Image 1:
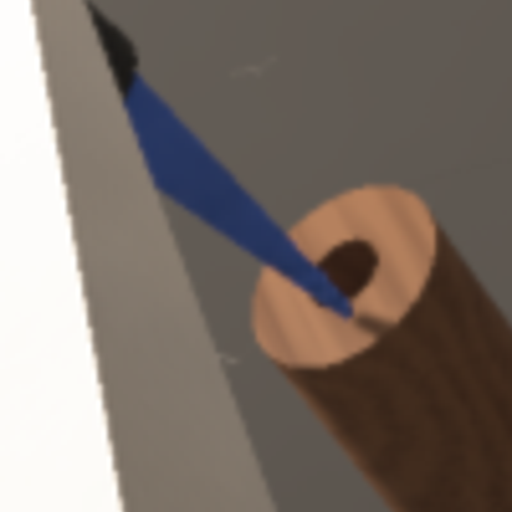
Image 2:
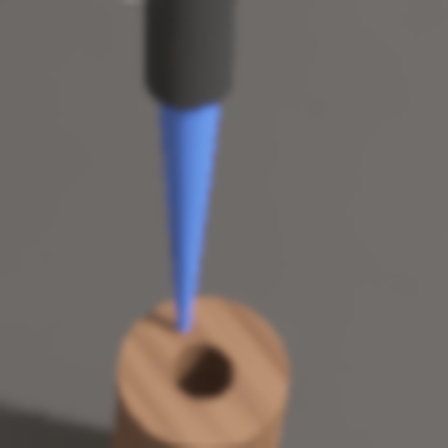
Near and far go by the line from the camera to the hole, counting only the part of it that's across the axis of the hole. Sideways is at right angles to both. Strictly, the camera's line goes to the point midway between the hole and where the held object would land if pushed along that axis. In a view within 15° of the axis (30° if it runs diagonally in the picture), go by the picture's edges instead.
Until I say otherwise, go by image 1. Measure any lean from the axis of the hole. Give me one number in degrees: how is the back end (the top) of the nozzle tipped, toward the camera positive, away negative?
+11°
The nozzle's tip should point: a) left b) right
a
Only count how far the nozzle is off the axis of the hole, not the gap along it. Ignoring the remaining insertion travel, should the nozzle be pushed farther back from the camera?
Yes.
